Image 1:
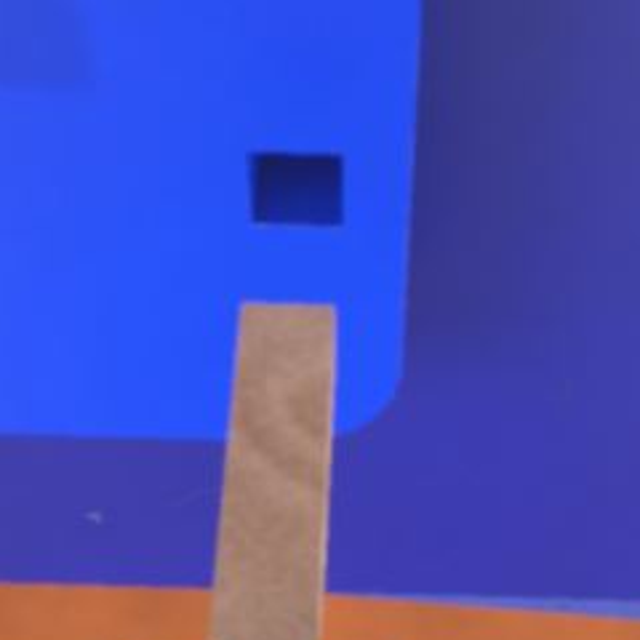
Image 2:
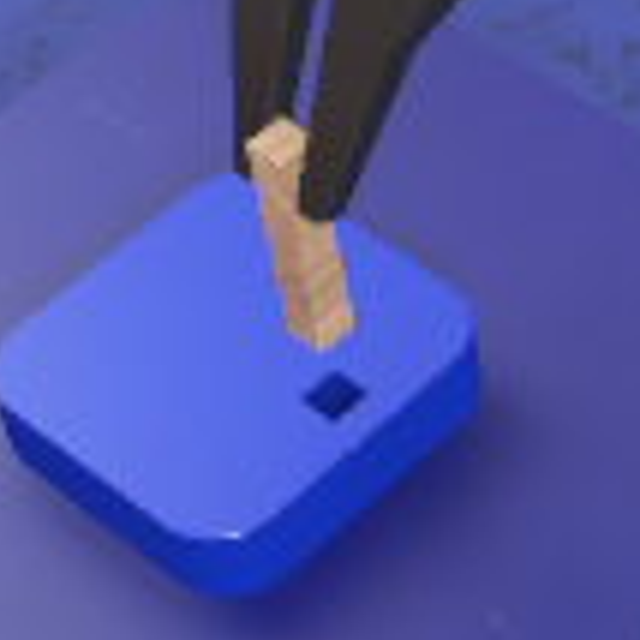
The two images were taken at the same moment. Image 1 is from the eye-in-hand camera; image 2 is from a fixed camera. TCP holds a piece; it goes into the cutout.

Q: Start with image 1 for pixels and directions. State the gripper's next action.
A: It's lined up and straight, so guide it straight in.
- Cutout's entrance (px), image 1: (295, 191)
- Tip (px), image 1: (289, 336)
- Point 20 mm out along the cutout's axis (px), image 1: (283, 363)
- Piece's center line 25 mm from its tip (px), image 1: (270, 589)
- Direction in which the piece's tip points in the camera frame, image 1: [0.03, -0.88, 0.48]
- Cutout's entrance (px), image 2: (334, 395)
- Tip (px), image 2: (321, 329)
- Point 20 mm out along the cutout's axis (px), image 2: (317, 316)
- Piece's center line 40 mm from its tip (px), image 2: (283, 156)
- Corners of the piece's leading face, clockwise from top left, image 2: (288, 332), (321, 304), (353, 326), (320, 353)
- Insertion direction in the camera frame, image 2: [0.10, 0.68, 0.72]
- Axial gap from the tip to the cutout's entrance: 1.70 cm
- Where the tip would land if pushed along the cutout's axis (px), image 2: (335, 396)
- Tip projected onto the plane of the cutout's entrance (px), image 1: (299, 191)
